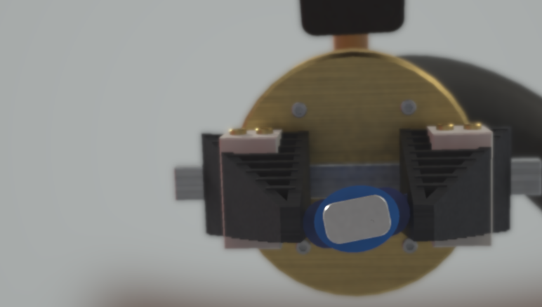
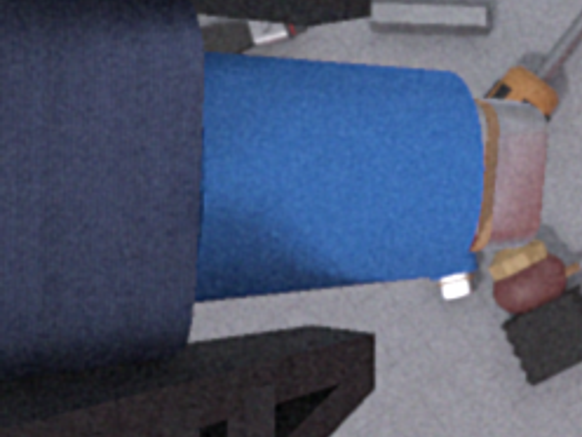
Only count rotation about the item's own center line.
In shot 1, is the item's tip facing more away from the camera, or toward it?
Toward
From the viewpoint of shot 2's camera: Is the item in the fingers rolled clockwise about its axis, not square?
Yes
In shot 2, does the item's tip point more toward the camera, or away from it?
Away
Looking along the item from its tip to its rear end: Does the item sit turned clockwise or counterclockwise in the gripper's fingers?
Counterclockwise
